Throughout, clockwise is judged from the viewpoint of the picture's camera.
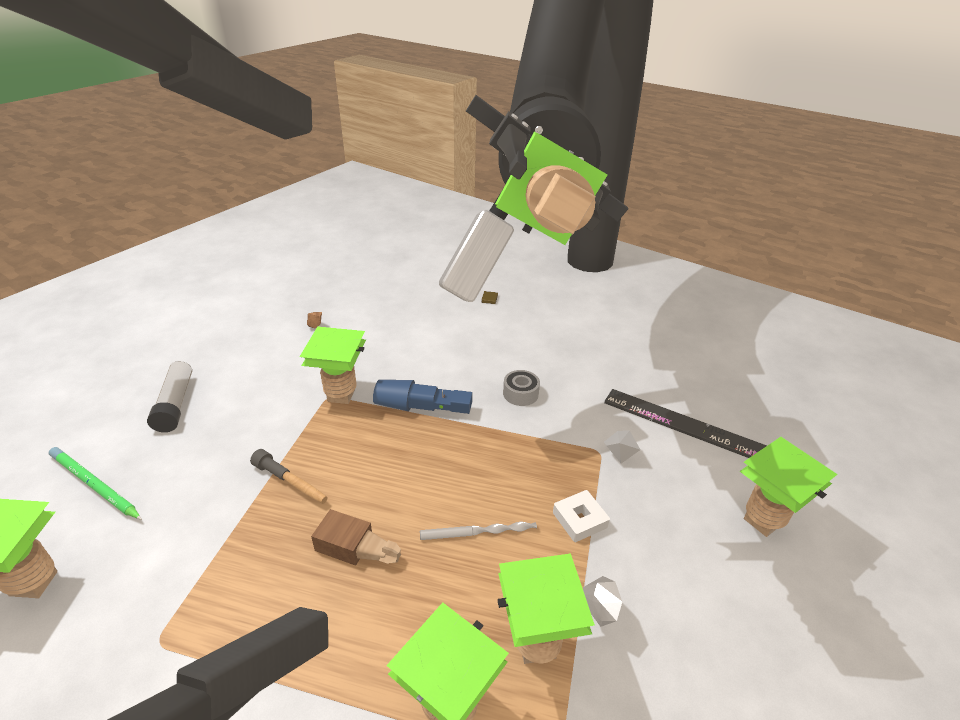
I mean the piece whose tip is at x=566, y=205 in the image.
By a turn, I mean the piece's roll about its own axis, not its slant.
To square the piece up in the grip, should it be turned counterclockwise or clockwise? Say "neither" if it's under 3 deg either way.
clockwise
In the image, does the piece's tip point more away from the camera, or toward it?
toward
